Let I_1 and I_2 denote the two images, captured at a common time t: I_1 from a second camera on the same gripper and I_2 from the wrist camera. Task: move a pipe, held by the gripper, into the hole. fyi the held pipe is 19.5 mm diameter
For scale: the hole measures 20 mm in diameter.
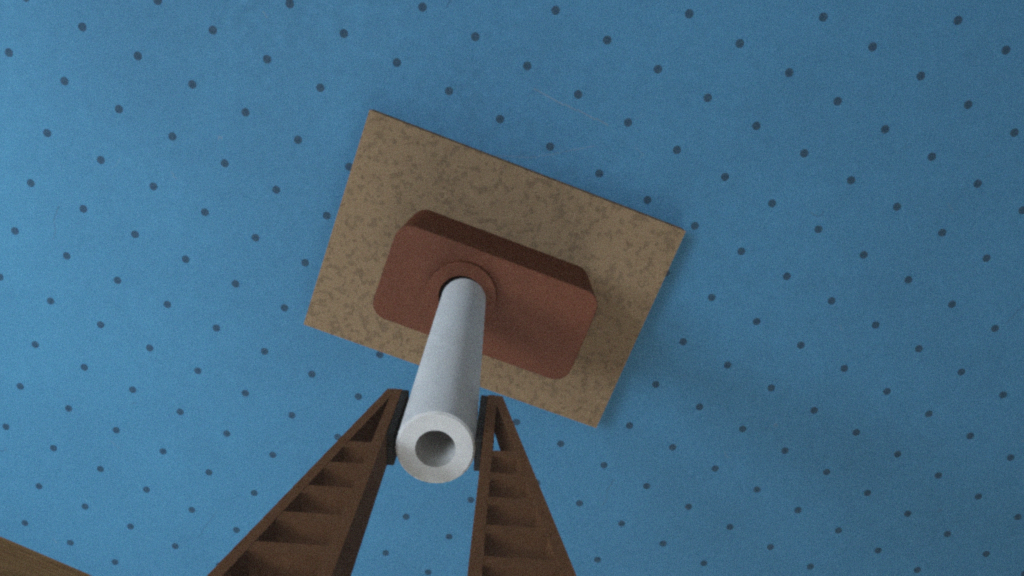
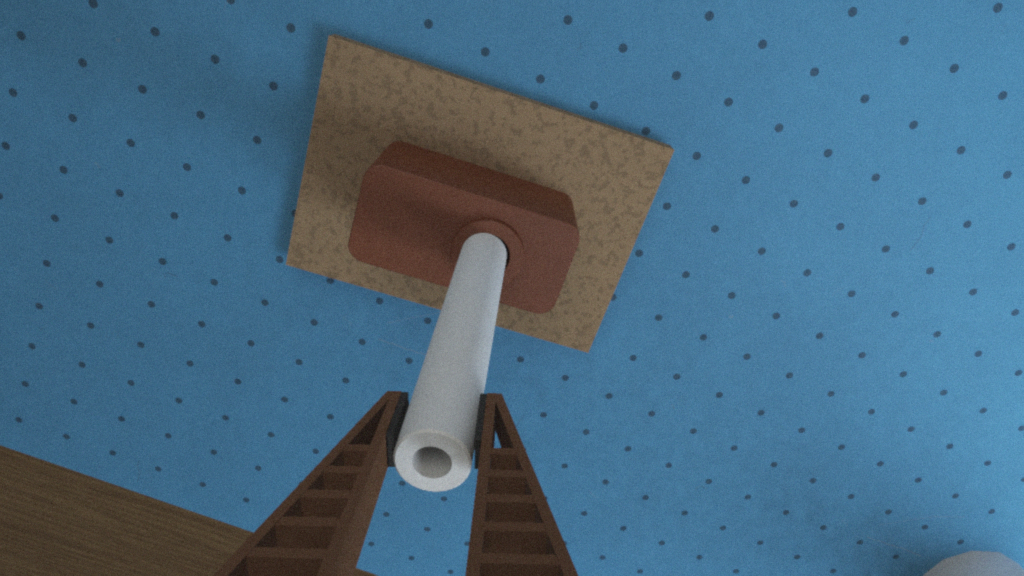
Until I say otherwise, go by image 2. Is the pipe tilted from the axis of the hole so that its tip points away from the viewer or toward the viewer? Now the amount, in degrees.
1° toward

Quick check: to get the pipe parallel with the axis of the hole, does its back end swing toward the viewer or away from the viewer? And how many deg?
1° toward

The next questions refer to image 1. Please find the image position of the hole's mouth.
[460, 297]

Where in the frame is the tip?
[463, 299]

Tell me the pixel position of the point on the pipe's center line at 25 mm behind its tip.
[460, 316]

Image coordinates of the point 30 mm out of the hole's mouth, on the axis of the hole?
[454, 318]

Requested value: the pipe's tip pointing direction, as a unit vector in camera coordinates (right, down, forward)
[-0.02, -0.25, 0.97]

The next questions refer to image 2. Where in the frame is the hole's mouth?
[486, 255]

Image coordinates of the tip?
[483, 254]

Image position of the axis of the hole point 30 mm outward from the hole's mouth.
[482, 284]

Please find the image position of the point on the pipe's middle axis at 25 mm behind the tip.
[477, 278]

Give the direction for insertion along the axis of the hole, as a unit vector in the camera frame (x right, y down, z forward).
[0.02, -0.42, 0.91]

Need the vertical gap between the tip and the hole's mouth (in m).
0.001

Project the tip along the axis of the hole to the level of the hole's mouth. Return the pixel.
[484, 253]

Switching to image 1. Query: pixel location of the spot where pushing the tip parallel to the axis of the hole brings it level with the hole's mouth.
[463, 299]

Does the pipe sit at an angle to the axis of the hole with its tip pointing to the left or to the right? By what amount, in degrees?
2° left

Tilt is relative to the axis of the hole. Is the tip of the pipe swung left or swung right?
It's swung left.
